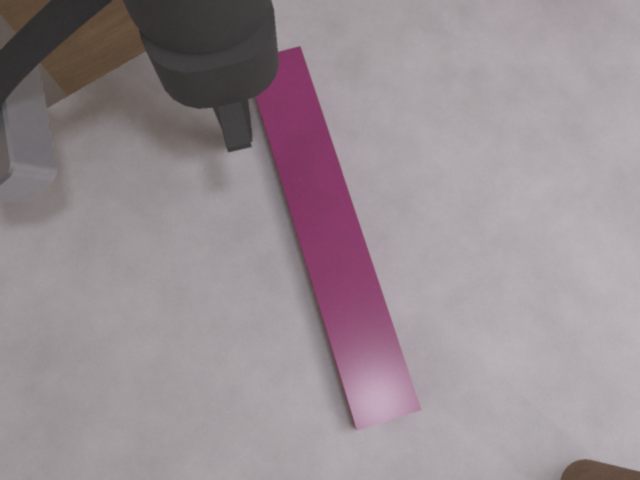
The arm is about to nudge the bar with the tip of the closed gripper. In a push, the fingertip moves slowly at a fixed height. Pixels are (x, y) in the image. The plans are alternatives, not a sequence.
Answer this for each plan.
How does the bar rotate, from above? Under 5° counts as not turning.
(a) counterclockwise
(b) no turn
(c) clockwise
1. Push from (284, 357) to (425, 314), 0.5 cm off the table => a
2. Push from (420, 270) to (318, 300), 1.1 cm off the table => c
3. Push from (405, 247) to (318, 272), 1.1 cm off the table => c
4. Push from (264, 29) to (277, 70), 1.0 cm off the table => b
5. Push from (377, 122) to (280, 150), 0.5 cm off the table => a
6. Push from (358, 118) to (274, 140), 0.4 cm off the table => a
